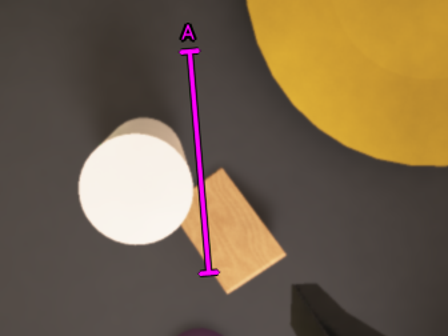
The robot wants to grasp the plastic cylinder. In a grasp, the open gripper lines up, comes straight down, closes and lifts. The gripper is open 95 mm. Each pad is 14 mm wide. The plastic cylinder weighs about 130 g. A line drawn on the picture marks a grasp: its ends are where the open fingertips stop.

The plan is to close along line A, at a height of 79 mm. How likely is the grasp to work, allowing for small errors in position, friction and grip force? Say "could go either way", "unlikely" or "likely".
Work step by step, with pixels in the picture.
Open fingertips: (189, 51) and (208, 272)
Way in: clear.
The fingers overlap it by 5 mm from their tips.
They meet a corner or a slope.
That's too steep for friction to hold.
Answer: unlikely
